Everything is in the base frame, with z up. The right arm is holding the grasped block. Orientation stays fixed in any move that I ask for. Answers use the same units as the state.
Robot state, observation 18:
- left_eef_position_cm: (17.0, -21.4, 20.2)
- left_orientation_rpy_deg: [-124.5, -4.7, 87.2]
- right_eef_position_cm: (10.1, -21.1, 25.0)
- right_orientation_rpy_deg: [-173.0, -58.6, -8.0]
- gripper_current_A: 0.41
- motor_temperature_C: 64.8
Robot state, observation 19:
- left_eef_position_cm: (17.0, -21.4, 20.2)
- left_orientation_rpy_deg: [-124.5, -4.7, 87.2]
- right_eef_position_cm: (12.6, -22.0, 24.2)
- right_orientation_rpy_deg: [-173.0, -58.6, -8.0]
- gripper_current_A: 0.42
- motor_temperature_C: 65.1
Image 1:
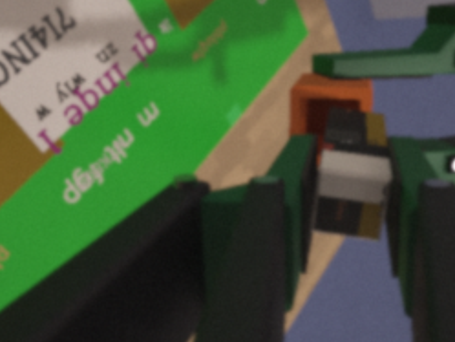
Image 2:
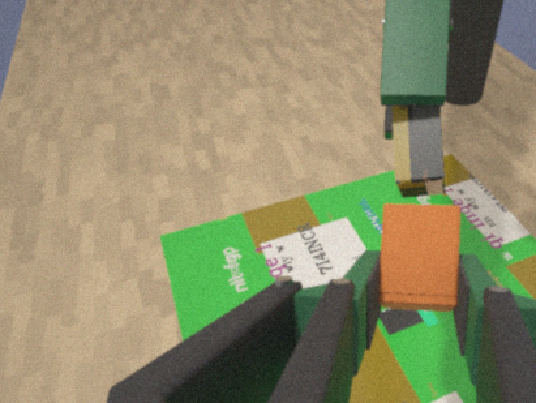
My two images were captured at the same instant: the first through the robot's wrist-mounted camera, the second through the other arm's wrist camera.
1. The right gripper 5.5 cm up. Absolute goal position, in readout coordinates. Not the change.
(12.6, -22.0, 29.7)

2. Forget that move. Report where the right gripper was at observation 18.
(10.1, -21.1, 25.0)
